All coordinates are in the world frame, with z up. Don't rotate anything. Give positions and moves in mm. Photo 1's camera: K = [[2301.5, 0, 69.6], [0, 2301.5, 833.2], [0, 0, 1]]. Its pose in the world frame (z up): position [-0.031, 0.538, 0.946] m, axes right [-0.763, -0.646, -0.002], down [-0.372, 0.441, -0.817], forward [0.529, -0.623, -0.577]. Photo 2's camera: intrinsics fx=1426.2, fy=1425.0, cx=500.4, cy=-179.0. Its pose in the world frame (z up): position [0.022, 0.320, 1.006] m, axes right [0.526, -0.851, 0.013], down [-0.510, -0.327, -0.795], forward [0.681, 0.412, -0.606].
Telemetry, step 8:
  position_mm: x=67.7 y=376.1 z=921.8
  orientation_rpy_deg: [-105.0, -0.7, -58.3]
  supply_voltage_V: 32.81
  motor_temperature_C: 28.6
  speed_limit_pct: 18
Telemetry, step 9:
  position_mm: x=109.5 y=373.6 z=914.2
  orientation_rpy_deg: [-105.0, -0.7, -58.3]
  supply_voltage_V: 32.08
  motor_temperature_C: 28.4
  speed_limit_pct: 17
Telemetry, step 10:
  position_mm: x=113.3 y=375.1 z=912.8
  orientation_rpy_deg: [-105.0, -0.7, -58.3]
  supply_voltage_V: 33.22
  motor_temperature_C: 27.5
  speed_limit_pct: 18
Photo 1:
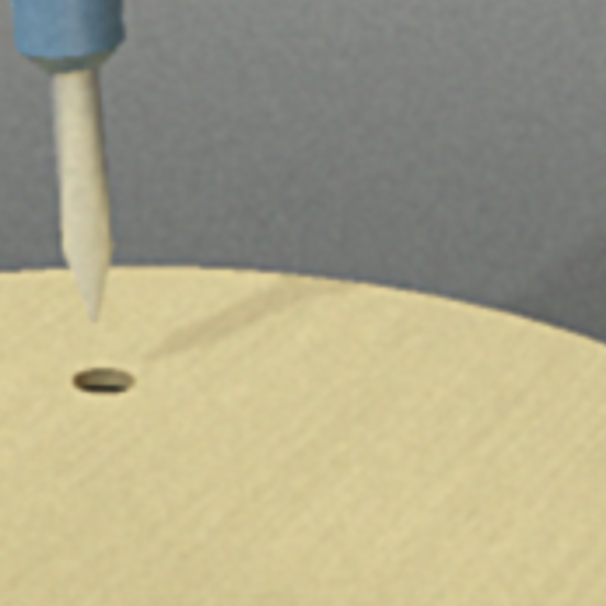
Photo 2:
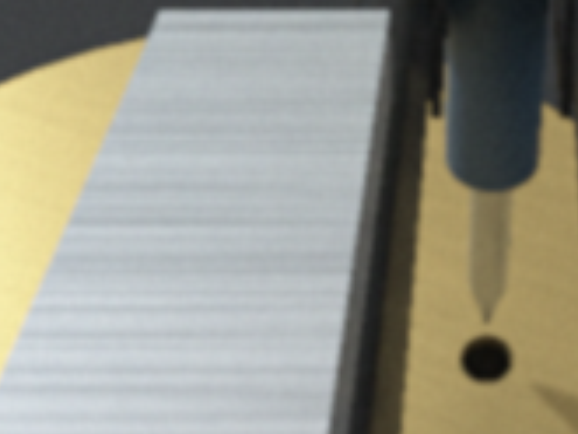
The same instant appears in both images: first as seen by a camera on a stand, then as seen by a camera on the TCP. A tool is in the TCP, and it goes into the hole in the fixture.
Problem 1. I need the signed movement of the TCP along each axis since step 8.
x=45.6 y=-1.0 z=-9.0

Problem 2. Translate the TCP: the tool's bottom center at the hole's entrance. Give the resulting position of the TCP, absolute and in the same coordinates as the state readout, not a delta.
x=112.5 y=374.6 z=906.4
